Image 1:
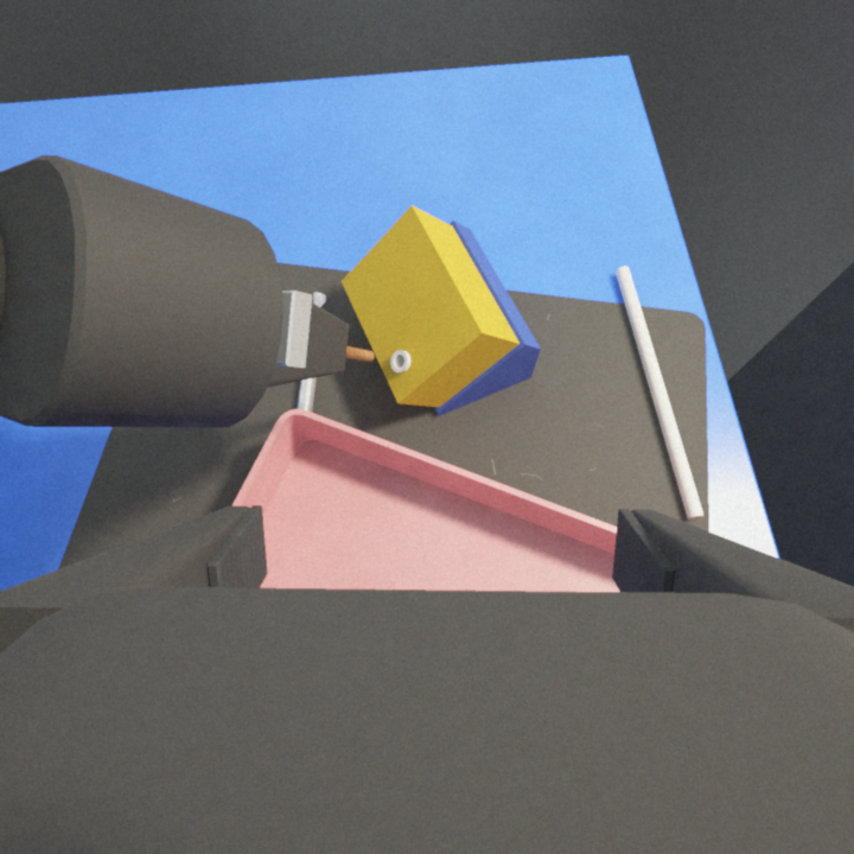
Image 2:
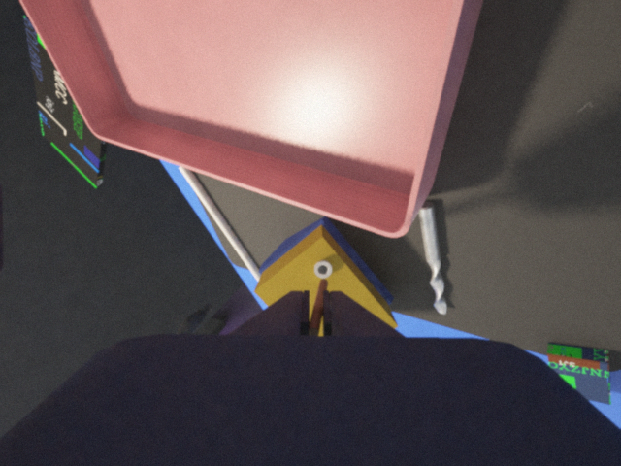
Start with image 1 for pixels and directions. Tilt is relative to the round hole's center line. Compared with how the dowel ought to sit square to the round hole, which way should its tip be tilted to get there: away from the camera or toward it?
Toward it

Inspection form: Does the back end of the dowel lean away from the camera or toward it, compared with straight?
The back end leans 6.0° toward the camera.

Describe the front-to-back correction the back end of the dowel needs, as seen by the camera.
Leaning away from the camera
